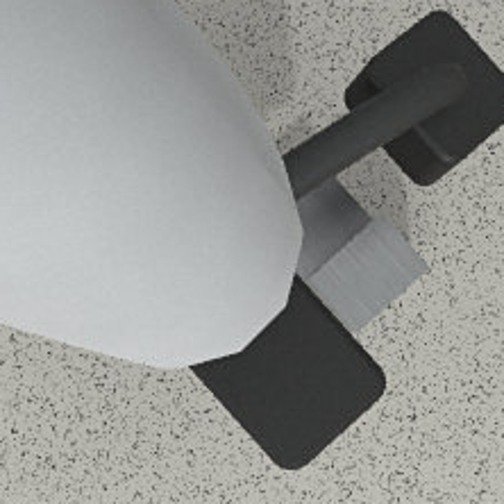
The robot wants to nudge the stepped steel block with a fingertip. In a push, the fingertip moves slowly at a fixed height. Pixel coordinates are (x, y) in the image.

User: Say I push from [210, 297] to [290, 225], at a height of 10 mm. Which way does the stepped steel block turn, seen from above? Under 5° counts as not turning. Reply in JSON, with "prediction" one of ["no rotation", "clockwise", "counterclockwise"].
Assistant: {"prediction": "clockwise"}
